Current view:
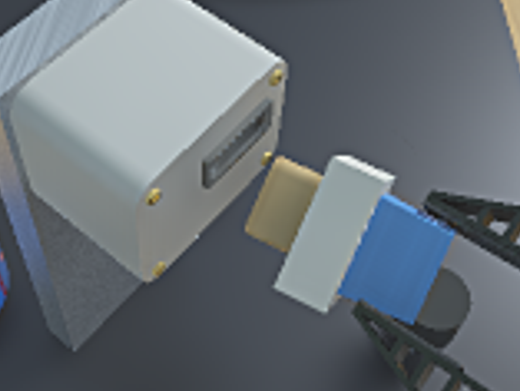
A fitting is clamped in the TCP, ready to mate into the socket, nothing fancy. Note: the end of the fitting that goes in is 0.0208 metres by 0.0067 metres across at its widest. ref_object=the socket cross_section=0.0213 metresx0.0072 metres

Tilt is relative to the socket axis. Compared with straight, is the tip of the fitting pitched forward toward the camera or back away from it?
The tip is pitched forward toward the camera.
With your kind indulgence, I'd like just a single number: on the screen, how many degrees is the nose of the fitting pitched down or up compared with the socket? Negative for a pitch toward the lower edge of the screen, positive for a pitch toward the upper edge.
-10°
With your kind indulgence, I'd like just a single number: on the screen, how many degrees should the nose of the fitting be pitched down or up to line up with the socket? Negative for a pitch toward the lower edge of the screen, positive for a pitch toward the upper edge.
+10°
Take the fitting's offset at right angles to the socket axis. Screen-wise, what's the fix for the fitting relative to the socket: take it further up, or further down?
Take it further up on the screen.
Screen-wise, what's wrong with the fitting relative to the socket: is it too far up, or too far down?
It's too far down on the screen.
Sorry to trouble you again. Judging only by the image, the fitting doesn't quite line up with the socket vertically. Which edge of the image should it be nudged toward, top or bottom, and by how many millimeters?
Top, 7.0 mm
